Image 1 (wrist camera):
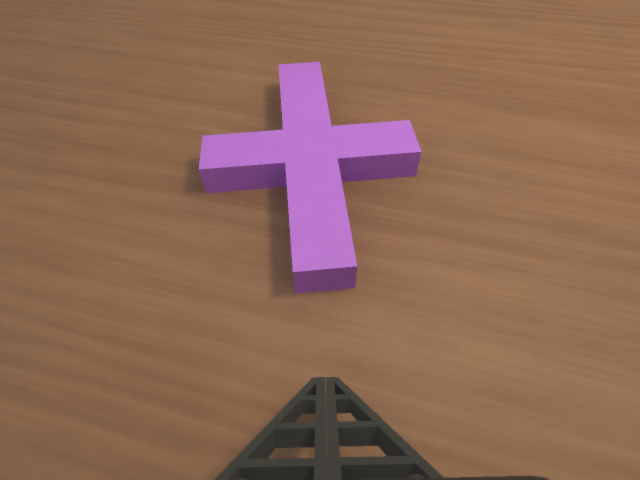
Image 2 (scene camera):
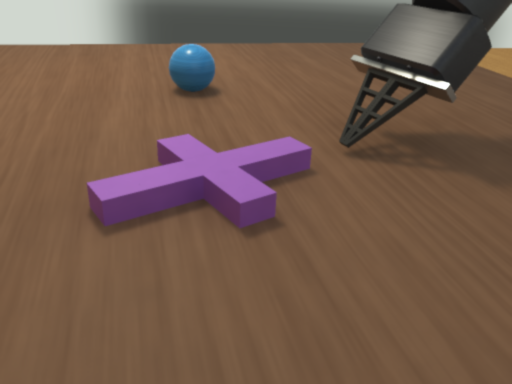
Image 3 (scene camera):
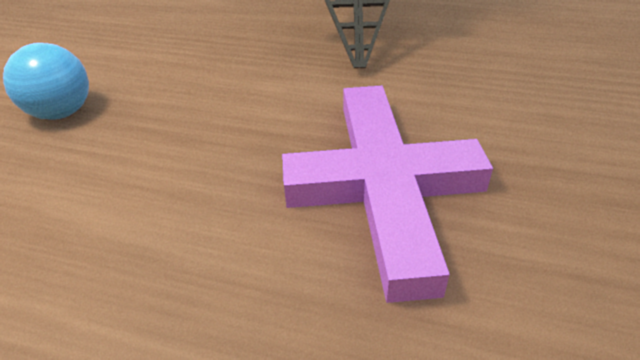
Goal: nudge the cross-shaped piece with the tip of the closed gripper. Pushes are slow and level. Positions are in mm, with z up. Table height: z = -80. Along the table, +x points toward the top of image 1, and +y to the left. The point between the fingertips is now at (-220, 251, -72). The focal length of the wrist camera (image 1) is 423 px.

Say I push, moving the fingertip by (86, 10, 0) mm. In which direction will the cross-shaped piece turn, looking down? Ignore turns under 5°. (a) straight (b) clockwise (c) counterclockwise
a

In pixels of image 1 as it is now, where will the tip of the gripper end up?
(304, 213)
